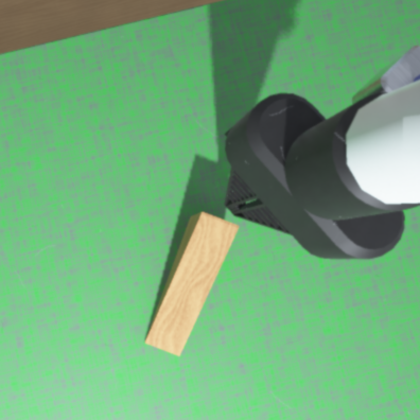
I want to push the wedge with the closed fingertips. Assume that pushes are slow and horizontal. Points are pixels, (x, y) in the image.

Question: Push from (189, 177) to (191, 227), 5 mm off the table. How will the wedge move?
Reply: It slides along with almost no turn.
